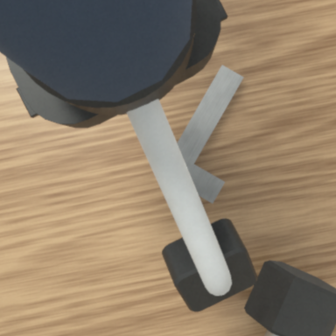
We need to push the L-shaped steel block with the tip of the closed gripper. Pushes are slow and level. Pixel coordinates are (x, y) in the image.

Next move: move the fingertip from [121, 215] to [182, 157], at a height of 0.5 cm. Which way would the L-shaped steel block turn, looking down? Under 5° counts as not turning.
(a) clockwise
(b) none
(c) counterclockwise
b
